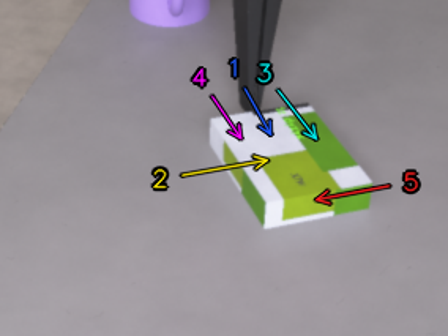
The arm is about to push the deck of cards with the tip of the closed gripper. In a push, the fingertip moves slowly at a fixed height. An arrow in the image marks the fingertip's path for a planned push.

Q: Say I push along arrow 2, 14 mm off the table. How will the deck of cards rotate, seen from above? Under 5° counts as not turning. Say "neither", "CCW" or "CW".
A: neither
